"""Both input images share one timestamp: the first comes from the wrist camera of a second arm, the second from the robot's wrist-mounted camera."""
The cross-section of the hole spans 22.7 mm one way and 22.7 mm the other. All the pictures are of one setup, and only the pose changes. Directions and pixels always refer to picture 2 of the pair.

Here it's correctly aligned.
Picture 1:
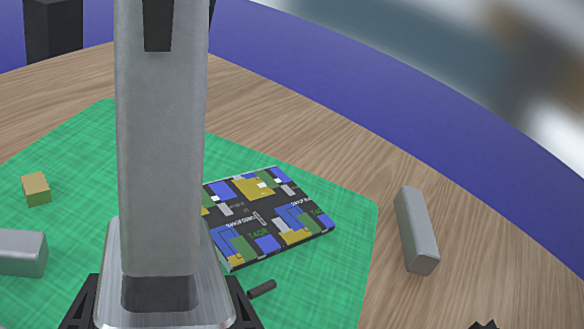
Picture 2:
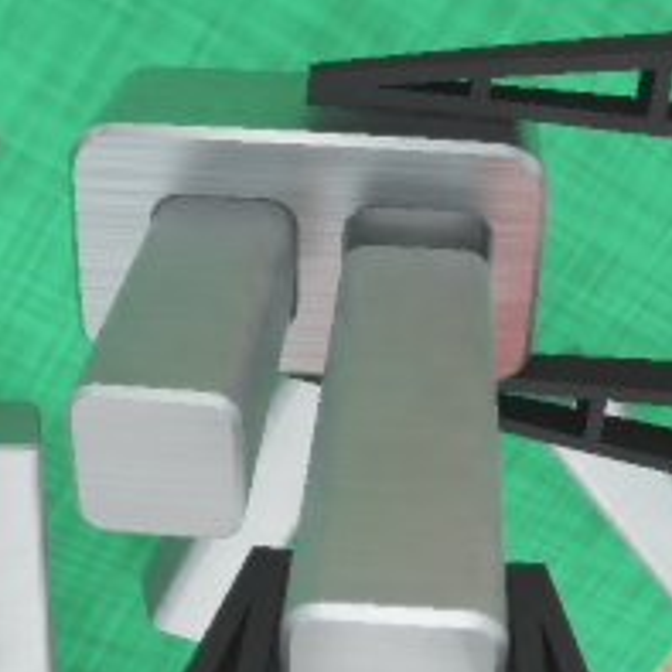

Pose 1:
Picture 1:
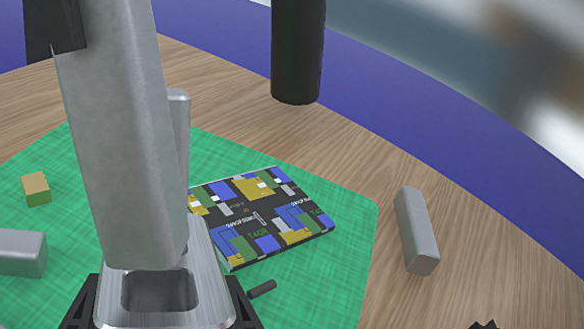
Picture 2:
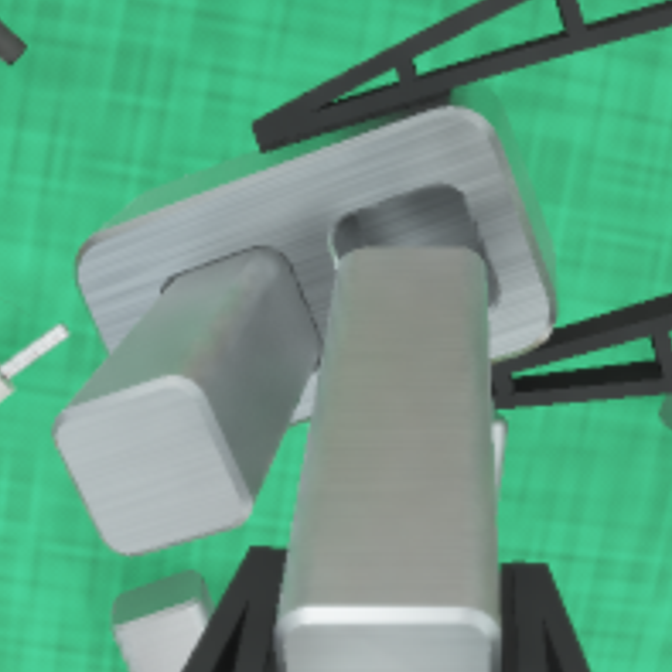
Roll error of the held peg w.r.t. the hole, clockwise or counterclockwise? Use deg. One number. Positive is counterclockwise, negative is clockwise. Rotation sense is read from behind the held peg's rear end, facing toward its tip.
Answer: -20
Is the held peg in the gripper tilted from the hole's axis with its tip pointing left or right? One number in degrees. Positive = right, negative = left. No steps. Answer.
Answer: -6

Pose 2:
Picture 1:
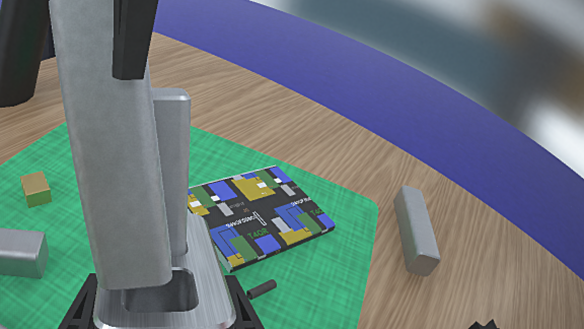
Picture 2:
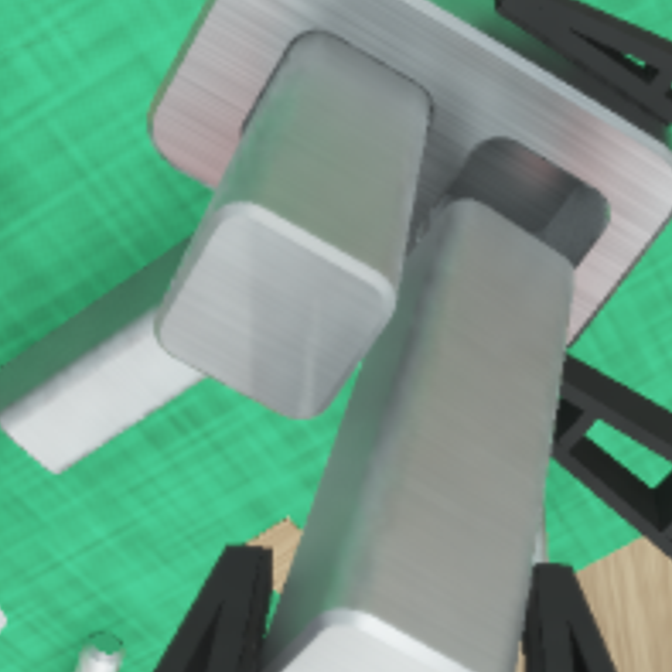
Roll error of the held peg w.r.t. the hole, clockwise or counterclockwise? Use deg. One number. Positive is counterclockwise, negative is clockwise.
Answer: -2
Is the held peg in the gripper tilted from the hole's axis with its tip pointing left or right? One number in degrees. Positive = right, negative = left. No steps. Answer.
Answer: +6

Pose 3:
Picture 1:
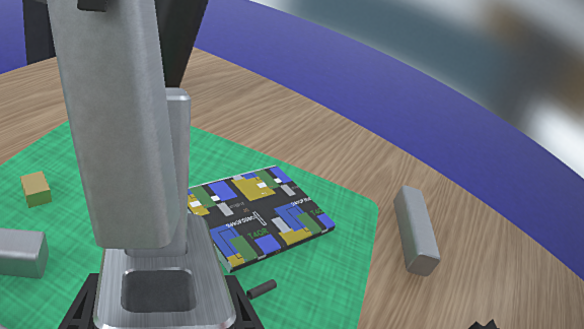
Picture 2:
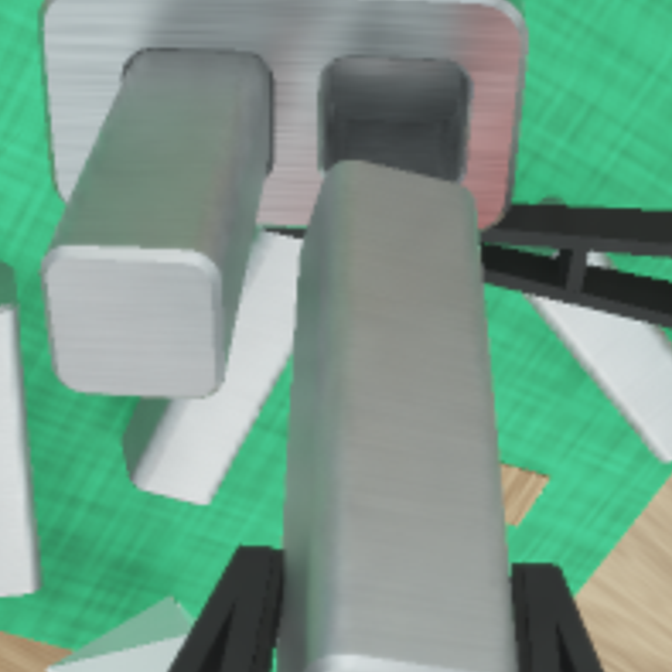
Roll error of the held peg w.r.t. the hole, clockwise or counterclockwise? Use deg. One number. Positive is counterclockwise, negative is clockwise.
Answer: -14
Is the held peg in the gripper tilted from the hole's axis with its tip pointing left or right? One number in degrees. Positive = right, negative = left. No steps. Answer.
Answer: -2

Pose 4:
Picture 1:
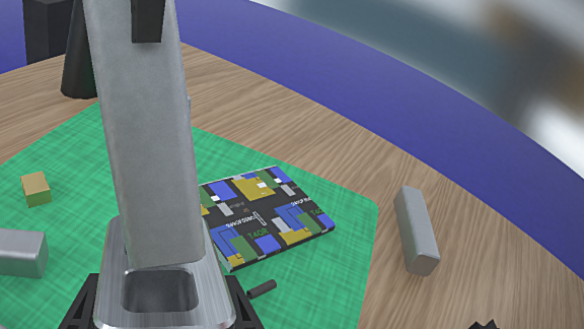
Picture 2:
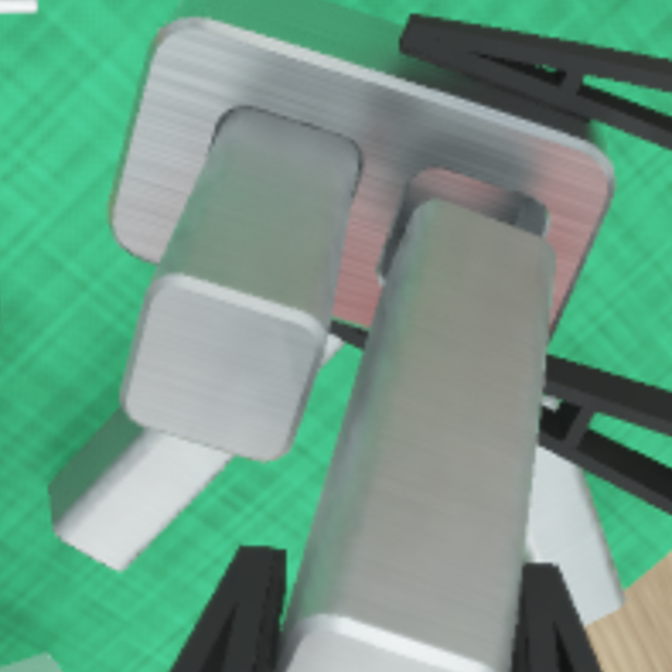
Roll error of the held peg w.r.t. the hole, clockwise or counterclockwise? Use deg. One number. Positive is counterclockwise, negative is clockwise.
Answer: -1
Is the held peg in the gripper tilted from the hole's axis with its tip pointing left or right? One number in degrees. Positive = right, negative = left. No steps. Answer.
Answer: +7
